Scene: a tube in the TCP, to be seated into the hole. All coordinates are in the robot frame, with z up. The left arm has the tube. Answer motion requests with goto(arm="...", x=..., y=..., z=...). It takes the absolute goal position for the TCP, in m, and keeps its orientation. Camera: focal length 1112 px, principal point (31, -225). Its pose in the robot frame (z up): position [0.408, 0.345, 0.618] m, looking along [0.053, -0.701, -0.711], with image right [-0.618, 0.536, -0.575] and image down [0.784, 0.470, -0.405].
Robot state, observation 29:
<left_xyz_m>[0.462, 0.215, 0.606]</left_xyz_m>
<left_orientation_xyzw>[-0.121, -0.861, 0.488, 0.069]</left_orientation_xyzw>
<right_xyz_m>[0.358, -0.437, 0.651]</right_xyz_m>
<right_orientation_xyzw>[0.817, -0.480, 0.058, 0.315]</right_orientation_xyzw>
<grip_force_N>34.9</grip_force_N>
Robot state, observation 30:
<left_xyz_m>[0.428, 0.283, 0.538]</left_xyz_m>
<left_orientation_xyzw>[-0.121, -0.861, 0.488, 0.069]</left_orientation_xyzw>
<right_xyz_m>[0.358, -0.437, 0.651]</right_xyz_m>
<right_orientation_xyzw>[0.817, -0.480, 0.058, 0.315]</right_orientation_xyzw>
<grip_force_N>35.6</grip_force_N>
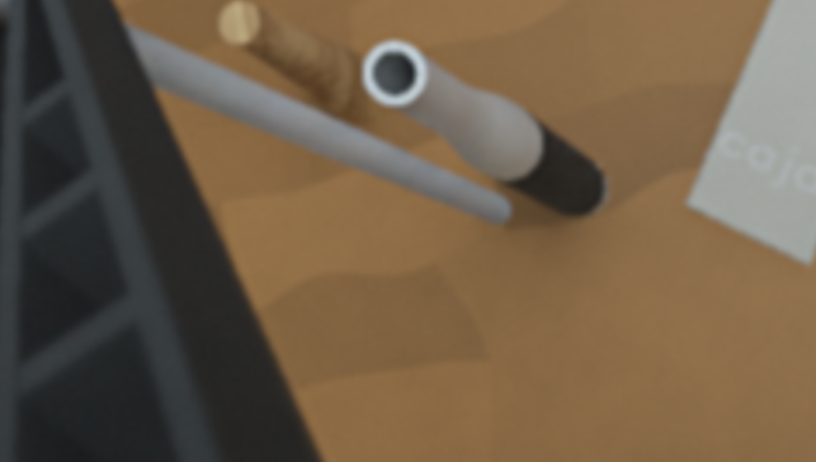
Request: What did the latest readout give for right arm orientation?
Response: [0.817, -0.480, 0.058, 0.315]
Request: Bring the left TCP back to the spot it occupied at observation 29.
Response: goto(arm="left", x=0.462, y=0.215, z=0.606)
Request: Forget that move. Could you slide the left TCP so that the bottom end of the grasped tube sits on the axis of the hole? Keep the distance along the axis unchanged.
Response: goto(arm="left", x=0.422, y=0.256, z=0.538)
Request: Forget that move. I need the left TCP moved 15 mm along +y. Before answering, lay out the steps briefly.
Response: Now at [0.428, 0.283, 0.538]
Move by [0.000, 0.015, 0.000]
x: 0.428 + 0.000 = 0.428
y: 0.283 + 0.015 = 0.298
z: 0.538 + 0.000 = 0.538
Answer: goto(arm="left", x=0.428, y=0.298, z=0.538)
